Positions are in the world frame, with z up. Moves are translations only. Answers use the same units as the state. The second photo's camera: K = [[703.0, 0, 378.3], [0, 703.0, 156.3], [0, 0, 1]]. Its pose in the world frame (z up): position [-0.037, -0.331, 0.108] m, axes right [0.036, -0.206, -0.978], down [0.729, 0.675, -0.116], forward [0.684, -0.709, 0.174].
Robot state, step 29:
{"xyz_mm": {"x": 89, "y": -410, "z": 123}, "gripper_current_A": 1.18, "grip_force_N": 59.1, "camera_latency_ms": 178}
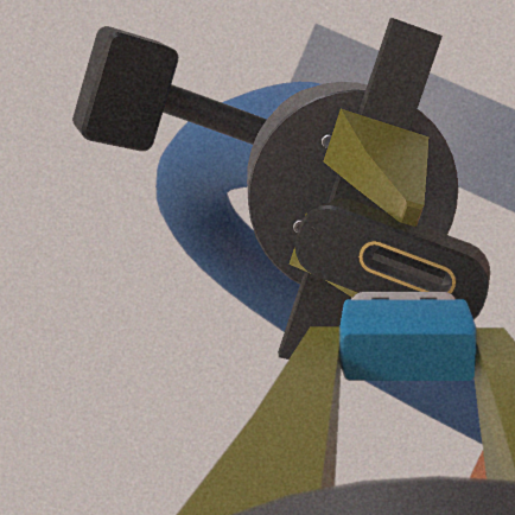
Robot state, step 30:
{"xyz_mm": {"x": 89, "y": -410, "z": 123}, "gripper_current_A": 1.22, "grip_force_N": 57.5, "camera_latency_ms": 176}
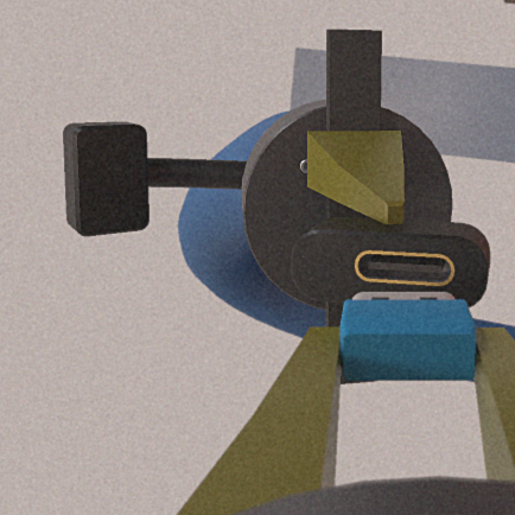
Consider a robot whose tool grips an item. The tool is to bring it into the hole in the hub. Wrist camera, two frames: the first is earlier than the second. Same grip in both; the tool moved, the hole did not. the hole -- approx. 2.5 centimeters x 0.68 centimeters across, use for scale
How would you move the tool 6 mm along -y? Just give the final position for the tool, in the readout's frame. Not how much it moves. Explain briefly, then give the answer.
Now at {"x": 89, "y": -410, "z": 123}
Move by {"x": 0, "y": -6, "z": 0}
x: 89 + 0 = 89
y: -410 - 6 = -416
z: 123 + 0 = 123
Final answer: {"x": 89, "y": -416, "z": 123}

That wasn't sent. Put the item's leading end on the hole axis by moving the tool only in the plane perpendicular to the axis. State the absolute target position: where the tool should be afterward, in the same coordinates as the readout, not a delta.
{"x": 87, "y": -411, "z": 127}
